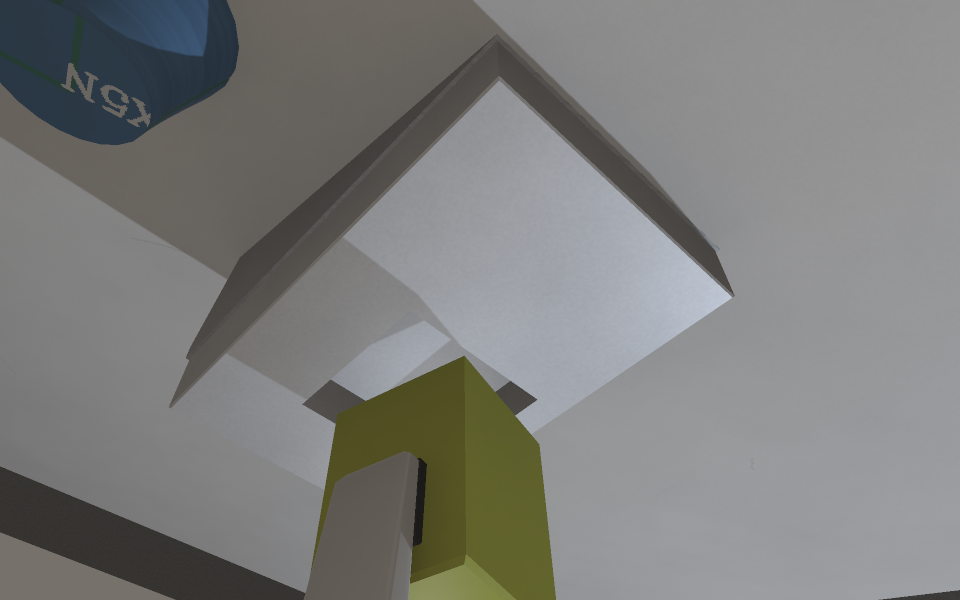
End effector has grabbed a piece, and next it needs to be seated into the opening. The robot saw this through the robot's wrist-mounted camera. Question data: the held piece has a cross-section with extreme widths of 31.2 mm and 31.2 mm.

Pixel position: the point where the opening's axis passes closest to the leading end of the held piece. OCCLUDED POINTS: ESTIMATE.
(417, 424)

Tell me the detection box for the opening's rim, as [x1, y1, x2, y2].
[302, 310, 537, 477]

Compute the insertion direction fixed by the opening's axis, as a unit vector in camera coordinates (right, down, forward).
[0.00, -0.62, 0.78]

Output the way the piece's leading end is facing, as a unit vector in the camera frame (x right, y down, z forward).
[-0.02, -0.63, 0.78]

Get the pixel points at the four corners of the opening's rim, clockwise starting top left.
(302, 404), (409, 310), (537, 399), (427, 477)

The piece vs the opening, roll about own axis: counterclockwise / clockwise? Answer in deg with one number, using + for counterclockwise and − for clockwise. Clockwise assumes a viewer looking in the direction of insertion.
-15.4

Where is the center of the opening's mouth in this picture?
(419, 402)

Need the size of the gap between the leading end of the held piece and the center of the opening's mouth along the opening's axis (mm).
6.7 mm

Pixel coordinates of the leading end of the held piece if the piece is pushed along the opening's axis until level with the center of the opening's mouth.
(441, 403)

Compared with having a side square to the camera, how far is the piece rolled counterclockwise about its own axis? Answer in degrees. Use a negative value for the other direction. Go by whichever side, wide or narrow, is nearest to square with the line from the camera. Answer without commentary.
33.8

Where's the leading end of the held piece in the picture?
(440, 426)

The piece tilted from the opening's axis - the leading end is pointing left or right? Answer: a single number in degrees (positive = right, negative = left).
-1.1

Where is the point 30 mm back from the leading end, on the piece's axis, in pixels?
(437, 549)

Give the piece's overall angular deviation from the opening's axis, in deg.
1.1°
